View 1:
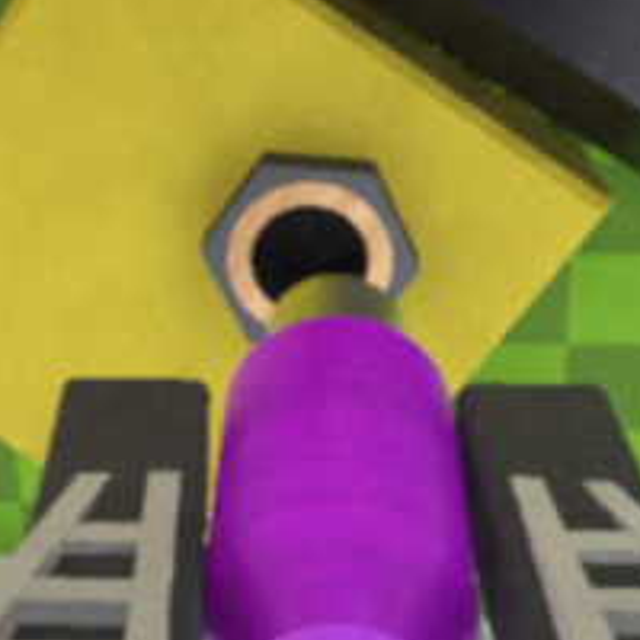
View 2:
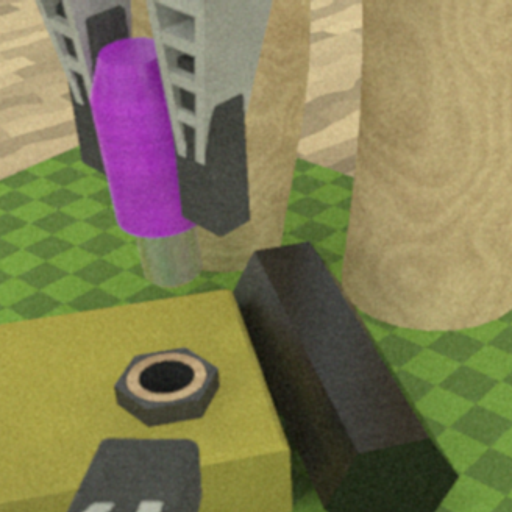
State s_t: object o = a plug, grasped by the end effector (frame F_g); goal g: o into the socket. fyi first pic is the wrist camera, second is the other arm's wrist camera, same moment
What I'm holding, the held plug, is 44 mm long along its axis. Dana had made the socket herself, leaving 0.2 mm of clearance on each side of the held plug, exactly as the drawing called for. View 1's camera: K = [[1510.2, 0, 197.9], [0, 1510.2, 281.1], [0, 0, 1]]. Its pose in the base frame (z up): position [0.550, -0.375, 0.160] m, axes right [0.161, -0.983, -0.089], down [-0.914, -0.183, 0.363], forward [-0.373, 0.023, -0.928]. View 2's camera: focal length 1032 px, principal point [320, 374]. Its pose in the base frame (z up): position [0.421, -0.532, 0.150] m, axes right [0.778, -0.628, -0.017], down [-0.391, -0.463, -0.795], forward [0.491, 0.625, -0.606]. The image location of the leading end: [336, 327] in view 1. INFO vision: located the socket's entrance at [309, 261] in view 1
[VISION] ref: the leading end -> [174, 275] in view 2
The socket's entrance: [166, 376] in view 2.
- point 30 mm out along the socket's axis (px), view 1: [301, 395]
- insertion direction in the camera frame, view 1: [0.09, -0.36, 0.93]
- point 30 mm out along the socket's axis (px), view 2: [149, 248]
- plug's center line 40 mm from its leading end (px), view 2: [136, 76]
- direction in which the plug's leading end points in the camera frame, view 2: [0.06, 0.75, 0.66]
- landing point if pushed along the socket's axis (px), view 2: [186, 374]
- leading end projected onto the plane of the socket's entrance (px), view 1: [337, 231]
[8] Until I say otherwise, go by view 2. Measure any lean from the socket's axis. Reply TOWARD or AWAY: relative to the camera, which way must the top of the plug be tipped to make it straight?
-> AWAY
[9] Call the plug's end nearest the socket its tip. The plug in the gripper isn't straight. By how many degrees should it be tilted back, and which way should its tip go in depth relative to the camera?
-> 3°, tip toward the camera
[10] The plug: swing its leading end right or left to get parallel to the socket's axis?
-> left
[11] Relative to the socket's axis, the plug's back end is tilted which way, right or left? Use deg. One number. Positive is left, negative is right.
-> 3
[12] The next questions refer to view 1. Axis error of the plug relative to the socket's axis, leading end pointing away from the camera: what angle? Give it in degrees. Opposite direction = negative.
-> -5
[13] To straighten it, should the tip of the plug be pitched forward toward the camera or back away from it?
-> The tip should be pitched back away from the camera.
